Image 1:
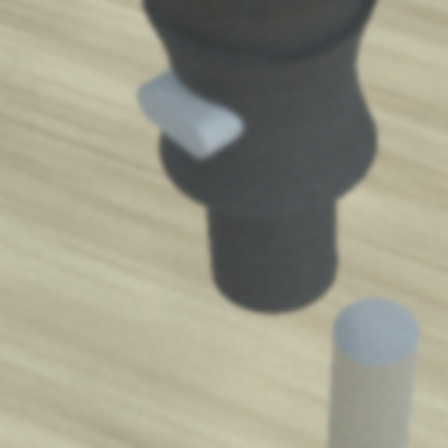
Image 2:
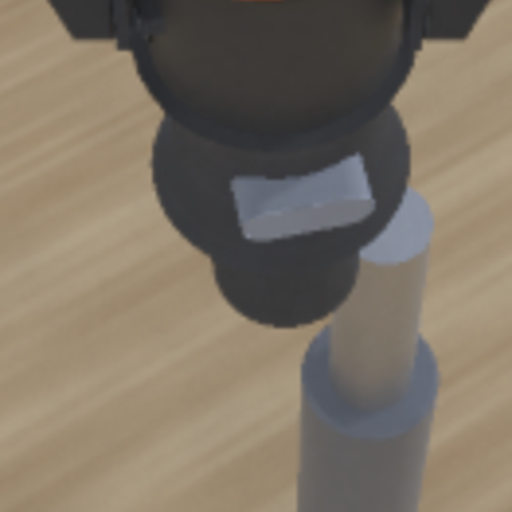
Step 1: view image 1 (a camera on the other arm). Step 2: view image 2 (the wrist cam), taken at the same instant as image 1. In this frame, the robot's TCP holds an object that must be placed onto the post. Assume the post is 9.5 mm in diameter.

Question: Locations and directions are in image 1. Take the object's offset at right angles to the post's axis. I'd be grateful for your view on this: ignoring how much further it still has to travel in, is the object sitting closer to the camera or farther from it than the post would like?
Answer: farther
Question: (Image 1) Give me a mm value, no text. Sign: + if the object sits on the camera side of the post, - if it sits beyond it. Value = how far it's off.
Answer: -4.4
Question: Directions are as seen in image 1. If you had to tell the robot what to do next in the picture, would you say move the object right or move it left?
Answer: I'd say move it right.
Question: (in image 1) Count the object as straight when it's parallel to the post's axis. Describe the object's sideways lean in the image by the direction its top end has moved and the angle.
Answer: Left, 2°
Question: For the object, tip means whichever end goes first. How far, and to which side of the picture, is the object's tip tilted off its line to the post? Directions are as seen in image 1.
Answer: 2° to the right
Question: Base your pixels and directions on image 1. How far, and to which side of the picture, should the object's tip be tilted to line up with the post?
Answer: 2° to the left
